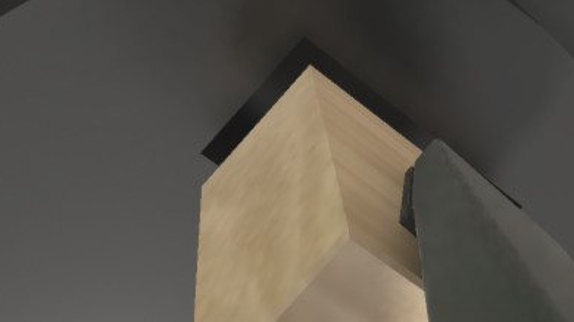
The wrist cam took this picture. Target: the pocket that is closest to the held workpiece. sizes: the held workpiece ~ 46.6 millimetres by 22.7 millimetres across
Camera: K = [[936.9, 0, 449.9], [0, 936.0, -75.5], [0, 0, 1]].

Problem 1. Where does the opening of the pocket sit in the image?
(369, 181)
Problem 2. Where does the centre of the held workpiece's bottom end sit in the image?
(378, 213)
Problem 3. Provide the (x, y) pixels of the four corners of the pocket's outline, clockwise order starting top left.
(304, 35), (522, 206), (427, 312), (200, 153)
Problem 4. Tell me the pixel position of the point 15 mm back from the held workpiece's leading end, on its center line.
(395, 269)
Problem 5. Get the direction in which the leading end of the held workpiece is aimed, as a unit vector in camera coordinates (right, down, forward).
[-0.22, -0.21, 0.95]
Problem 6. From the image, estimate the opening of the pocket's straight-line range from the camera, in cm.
15.4 cm
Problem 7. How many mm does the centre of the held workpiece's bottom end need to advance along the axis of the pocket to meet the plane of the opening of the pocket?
10.0 mm
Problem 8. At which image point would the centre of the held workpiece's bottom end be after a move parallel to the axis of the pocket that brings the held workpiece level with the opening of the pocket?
(368, 181)
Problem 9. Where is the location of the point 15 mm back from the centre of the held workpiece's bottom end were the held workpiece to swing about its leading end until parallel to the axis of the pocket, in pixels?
(395, 269)
